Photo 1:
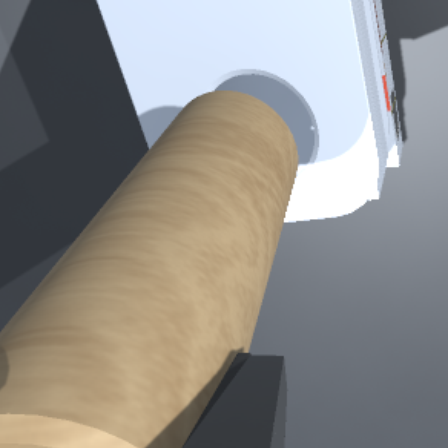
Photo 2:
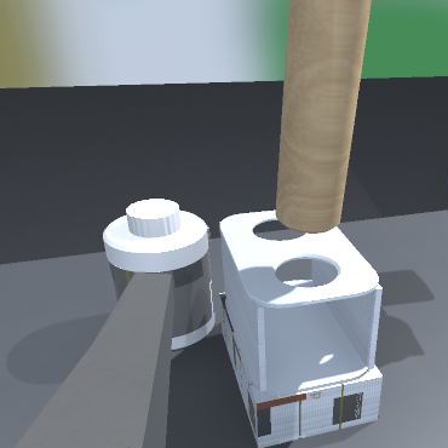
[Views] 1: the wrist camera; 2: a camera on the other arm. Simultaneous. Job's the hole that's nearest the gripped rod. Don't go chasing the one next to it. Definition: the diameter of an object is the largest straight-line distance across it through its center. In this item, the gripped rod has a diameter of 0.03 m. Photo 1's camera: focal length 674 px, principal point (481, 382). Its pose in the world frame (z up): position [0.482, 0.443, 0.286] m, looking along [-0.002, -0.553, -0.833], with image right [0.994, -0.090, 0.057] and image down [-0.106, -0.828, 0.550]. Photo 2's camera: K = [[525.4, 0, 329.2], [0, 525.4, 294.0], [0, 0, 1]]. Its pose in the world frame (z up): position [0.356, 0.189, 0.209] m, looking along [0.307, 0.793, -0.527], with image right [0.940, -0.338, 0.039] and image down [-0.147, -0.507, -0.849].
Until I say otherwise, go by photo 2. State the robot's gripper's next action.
Tilt the gripped rod's tail end 4.3° left and 3.1° away from the camera, pivoting on its tip. Move the gripped rod 1.6 mm toward the camera. Then push it straight in.
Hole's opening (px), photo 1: (258, 133)
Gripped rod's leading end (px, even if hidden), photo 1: (237, 151)
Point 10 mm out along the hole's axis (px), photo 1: (250, 142)
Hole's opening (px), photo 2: (306, 269)
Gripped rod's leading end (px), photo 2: (307, 219)
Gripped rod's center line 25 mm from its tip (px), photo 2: (313, 168)
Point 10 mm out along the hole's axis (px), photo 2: (306, 251)
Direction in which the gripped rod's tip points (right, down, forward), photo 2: [-0.12, 0.82, 0.57]
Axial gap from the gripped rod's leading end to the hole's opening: 25.4 mm
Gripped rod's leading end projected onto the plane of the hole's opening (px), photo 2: (306, 267)
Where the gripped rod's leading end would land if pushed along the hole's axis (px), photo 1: (259, 127)
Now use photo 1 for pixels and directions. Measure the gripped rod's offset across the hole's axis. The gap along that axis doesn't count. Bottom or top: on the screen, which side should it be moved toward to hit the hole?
bottom
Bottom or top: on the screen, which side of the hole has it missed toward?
top
